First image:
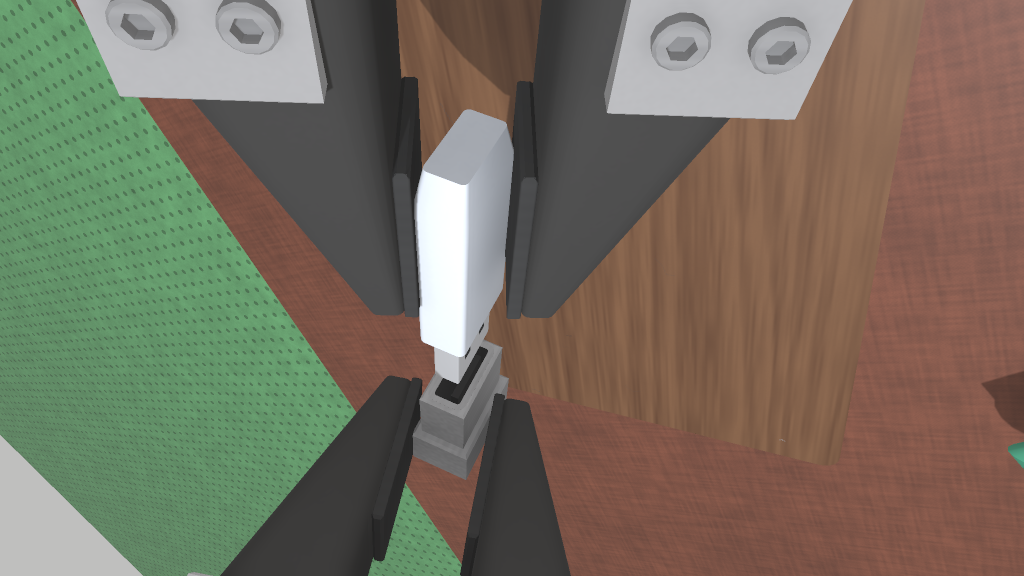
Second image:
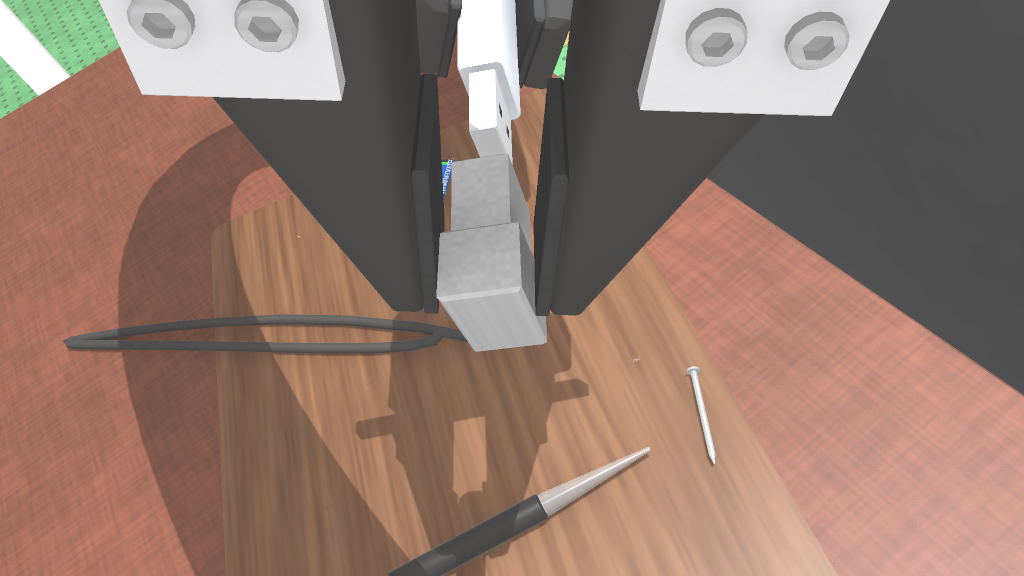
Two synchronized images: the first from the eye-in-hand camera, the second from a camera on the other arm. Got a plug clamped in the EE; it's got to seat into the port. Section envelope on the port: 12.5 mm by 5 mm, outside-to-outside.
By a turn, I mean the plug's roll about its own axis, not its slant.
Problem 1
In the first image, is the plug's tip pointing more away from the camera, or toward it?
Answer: away

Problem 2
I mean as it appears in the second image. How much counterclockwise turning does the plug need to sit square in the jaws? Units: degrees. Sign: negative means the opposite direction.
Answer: -25

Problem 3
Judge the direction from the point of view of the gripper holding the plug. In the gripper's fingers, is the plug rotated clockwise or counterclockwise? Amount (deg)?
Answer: clockwise, 25°
